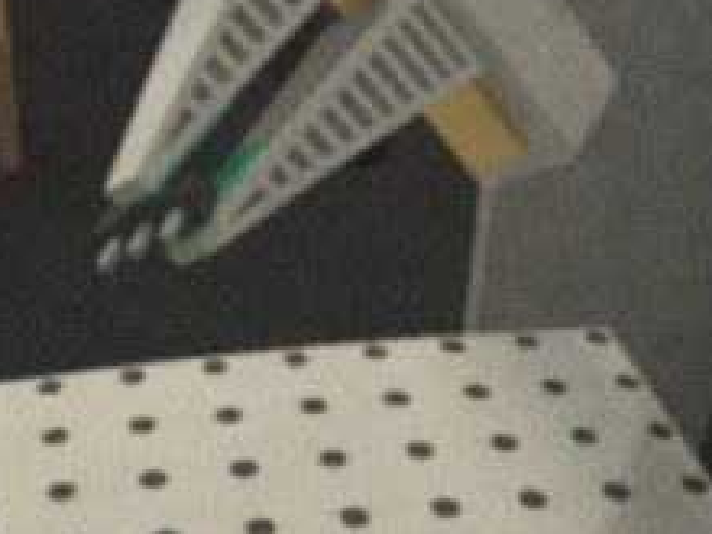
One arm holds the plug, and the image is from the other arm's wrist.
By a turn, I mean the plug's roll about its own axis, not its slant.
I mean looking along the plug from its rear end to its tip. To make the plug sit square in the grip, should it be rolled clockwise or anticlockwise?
clockwise
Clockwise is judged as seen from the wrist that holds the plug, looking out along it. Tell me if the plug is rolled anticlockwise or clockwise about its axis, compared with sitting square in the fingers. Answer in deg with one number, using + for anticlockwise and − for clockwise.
11
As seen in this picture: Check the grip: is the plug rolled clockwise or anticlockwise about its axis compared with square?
clockwise
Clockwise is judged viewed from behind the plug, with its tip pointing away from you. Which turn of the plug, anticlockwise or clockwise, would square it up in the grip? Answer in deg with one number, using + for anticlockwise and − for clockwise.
-11
